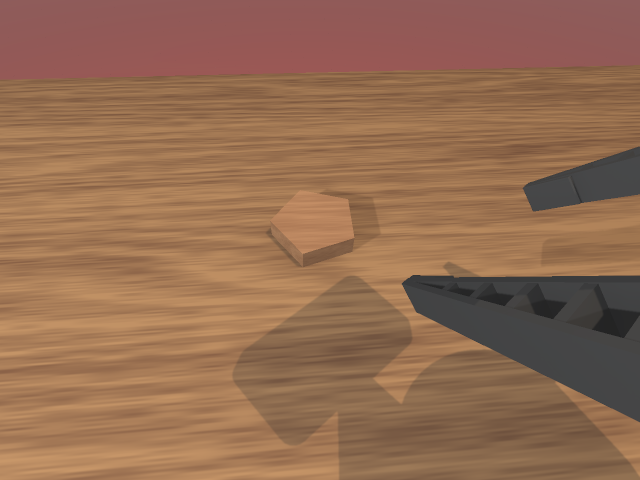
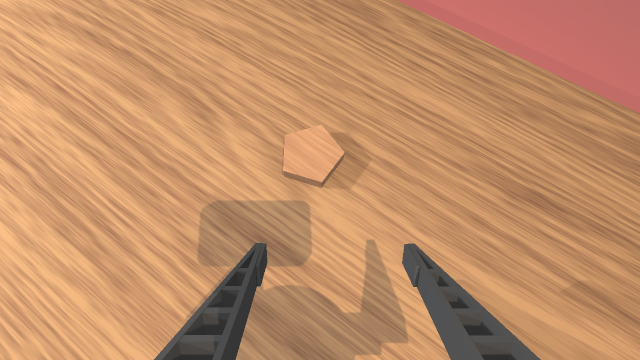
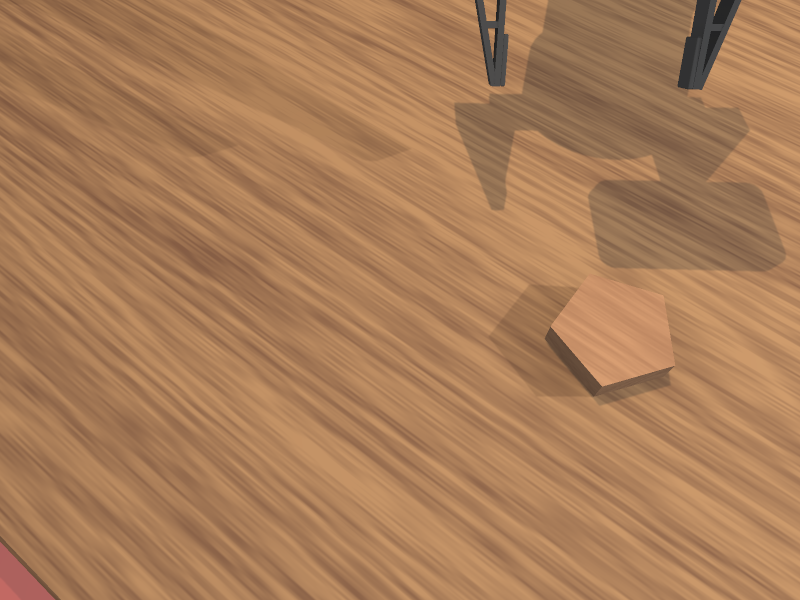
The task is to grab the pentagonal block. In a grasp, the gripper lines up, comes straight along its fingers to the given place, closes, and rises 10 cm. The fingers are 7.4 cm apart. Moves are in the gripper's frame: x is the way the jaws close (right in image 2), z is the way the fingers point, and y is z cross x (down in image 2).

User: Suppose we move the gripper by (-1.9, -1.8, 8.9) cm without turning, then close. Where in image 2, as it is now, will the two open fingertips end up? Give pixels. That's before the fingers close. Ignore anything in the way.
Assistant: (261, 171) and (351, 172)

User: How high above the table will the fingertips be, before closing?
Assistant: 0.9 cm

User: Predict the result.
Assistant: It's held firmly, and lifts cleanly.

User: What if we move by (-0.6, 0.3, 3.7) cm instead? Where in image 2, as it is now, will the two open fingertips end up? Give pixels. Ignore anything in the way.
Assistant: (267, 224) and (377, 225)

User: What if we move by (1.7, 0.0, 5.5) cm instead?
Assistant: (302, 209) and (403, 209)

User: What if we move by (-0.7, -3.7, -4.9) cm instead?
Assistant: (216, 241) and (436, 242)

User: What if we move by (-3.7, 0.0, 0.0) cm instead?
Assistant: (199, 252) and (335, 253)

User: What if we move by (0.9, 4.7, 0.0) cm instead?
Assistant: (286, 320) and (409, 320)

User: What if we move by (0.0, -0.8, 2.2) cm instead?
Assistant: (272, 220) and (394, 221)

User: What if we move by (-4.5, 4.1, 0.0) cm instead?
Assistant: (194, 311) and (319, 311)
